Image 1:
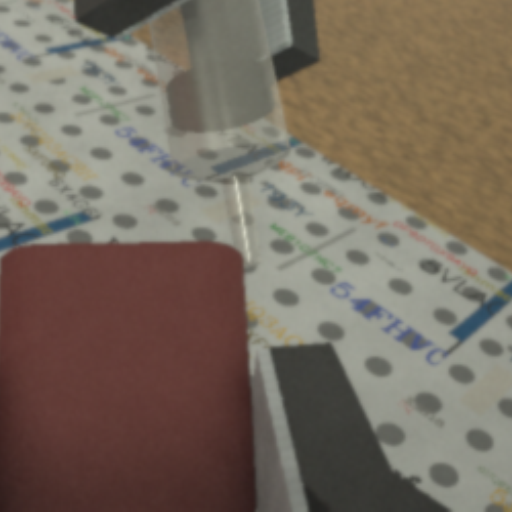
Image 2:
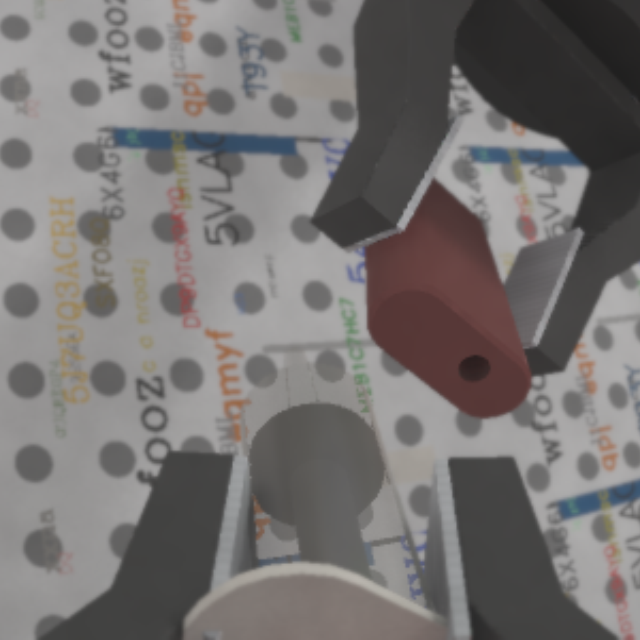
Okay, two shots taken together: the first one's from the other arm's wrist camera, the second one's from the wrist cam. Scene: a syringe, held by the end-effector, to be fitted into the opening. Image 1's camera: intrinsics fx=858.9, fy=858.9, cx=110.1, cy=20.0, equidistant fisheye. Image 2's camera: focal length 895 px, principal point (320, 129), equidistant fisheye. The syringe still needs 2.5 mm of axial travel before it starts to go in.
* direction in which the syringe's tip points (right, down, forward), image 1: [0.12, 0.89, -0.43]
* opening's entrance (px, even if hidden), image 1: (88, 254)
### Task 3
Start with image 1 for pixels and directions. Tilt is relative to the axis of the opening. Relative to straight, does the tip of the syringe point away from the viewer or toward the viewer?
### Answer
away
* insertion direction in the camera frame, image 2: [0.03, -0.31, 0.95]
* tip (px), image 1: (249, 265)
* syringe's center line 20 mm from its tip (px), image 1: (228, 145)
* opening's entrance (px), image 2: (474, 368)
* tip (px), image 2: (294, 356)
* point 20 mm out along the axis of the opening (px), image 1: (88, 122)
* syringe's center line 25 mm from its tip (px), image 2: (312, 451)
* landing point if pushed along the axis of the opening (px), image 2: (295, 347)
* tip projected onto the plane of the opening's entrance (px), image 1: (250, 280)
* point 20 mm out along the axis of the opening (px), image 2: (489, 442)
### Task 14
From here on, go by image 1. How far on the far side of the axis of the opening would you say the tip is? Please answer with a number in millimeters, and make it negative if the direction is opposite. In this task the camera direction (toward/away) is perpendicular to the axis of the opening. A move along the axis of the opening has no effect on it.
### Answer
+18.5
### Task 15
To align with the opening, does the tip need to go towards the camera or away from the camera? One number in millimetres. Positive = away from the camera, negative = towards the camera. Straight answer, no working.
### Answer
-18.5
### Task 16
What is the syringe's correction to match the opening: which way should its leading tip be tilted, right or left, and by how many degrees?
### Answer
Left, 6 degrees
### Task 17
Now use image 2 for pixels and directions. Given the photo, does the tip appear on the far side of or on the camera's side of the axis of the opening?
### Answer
camera's side
